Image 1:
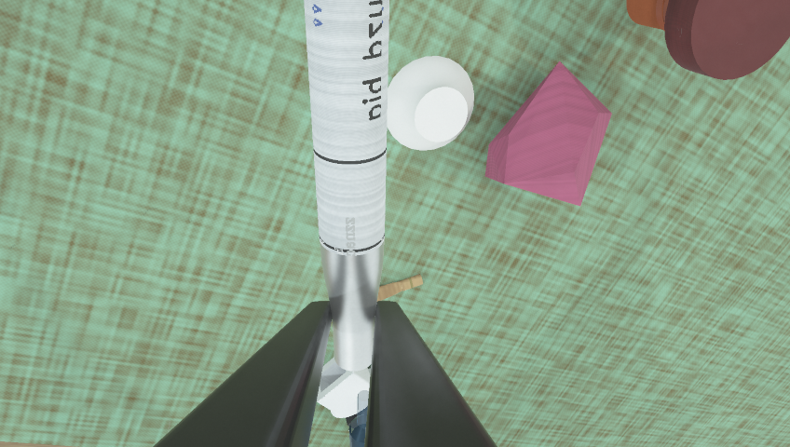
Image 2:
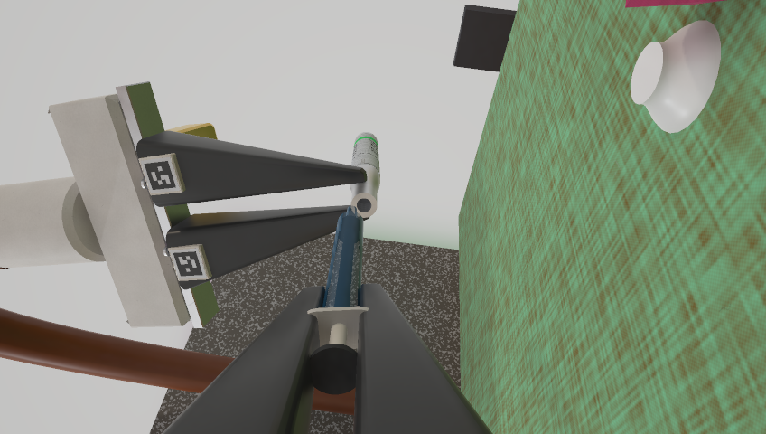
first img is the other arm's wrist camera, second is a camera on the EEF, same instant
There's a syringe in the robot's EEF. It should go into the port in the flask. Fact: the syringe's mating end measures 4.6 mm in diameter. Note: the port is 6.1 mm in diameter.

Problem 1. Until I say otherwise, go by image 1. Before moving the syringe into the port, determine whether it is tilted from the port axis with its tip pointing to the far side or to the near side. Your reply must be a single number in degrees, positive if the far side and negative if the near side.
0
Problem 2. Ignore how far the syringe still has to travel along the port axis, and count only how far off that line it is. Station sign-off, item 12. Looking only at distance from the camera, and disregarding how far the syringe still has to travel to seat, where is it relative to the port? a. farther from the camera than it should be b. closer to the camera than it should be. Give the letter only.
b
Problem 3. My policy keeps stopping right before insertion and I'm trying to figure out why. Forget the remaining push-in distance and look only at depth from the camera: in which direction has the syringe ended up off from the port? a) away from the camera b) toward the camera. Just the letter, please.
b
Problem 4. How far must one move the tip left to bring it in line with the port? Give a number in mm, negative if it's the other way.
2
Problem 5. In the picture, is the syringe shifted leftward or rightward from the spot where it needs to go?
It's shifted rightward.
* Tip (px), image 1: [364, 395]
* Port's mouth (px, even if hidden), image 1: [354, 355]
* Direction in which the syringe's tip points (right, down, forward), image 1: [0.01, -0.83, -0.55]
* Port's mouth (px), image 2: [364, 205]
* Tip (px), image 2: [352, 210]
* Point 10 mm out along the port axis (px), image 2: [363, 213]
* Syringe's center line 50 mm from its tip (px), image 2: [346, 266]
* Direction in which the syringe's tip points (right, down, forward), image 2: [-0.02, -0.34, 0.94]
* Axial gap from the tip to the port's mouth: 11 mm
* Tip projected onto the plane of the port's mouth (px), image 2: [353, 200]
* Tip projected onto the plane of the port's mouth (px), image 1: [364, 367]
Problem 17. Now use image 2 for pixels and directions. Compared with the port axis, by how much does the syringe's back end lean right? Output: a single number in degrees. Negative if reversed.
0
